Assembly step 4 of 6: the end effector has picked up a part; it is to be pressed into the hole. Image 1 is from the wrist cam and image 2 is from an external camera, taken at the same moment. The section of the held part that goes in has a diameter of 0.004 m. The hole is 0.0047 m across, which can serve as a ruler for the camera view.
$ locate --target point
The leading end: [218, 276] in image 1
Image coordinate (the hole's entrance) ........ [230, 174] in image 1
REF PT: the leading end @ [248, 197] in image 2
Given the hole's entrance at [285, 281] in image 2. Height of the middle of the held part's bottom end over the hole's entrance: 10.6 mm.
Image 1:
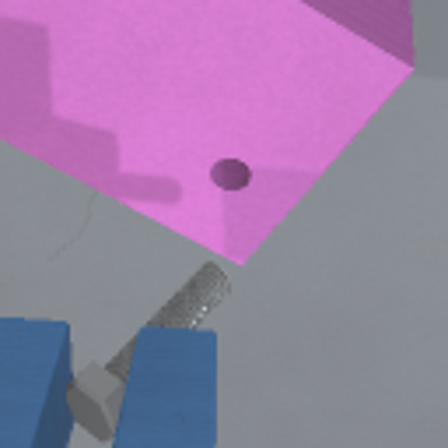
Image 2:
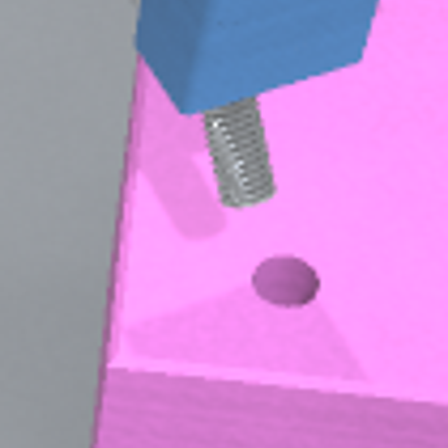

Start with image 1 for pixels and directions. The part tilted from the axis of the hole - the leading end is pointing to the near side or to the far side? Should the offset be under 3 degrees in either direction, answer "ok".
near side
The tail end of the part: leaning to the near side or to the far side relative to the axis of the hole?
far side
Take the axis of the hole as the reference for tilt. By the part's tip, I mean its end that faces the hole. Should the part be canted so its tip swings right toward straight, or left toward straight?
Left
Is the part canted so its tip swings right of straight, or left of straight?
Right
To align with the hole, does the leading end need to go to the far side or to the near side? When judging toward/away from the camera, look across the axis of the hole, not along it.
near side
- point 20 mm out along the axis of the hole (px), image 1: [206, 322]
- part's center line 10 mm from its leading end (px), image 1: [154, 343]
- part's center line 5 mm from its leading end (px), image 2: [234, 129]
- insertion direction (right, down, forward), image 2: [-0.11, 0.72, 0.69]
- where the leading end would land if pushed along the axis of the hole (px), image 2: [232, 299]
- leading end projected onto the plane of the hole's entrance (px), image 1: [230, 202]
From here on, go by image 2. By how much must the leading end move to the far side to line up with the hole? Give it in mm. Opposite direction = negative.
2.3
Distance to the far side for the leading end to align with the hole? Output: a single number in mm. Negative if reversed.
2.3
